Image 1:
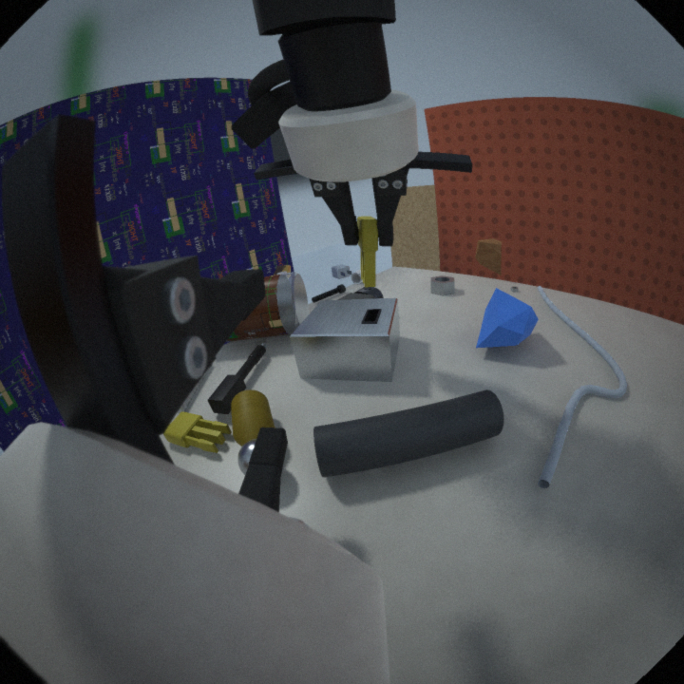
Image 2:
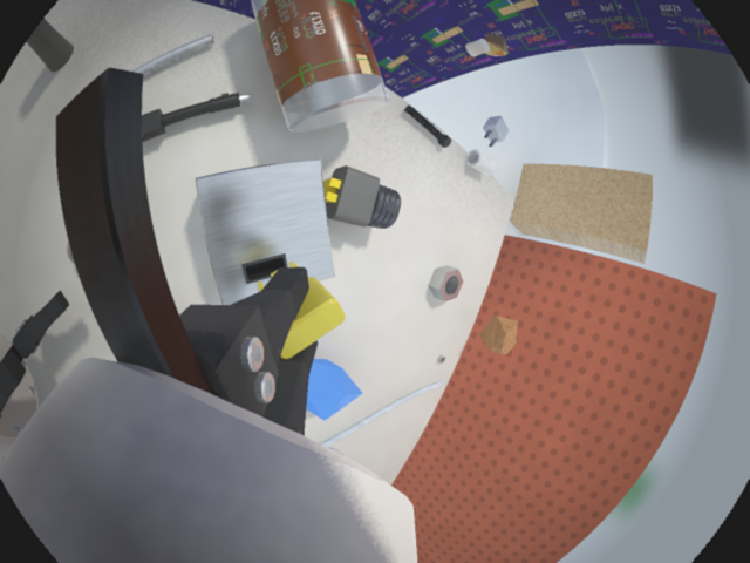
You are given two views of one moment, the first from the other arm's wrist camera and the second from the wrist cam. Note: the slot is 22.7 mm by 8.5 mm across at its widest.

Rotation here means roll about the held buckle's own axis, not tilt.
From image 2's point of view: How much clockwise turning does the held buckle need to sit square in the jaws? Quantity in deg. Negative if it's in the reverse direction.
20
